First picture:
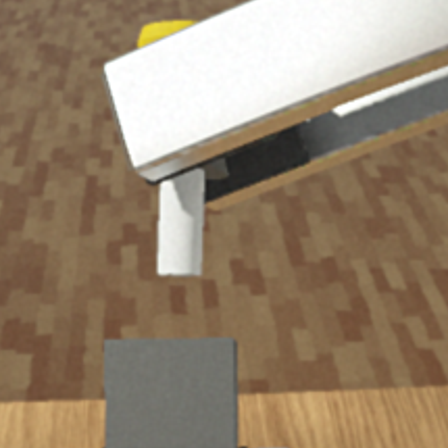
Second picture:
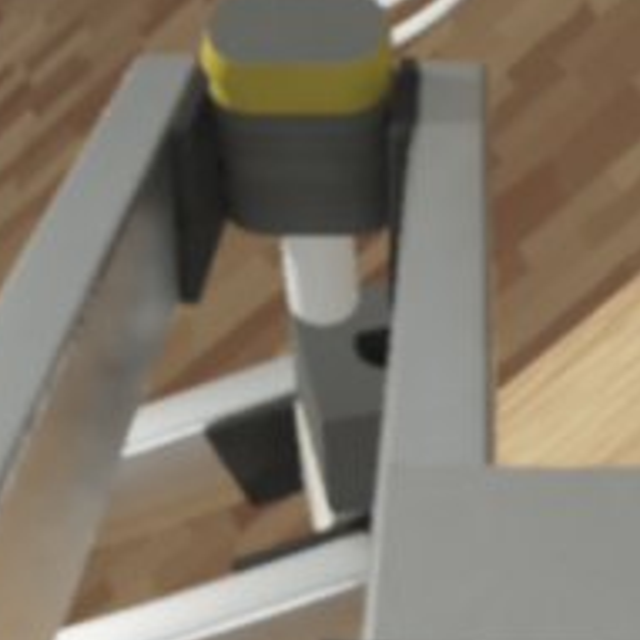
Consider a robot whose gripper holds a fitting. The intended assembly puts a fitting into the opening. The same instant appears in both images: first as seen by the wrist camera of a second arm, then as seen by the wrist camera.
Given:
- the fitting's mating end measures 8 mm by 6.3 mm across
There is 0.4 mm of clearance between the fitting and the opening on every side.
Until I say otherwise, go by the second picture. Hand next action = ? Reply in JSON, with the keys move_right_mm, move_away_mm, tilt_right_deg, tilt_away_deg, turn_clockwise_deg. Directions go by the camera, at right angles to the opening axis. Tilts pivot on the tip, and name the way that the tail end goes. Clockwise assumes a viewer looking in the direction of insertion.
{"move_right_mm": 7.6, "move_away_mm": 2.9, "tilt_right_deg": 2, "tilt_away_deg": 2, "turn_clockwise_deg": -16}
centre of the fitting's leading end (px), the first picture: (177, 275)
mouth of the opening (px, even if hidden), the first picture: (174, 340)
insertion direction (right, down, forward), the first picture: [0.01, 1.00, -0.05]
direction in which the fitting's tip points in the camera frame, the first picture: [-0.02, 1.00, -0.02]
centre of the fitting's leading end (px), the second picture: (324, 300)
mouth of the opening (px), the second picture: (389, 342)
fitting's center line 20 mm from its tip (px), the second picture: (311, 181)
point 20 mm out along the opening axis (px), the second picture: (386, 227)
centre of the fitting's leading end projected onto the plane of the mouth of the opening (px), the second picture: (328, 361)
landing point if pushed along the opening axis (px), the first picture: (178, 339)
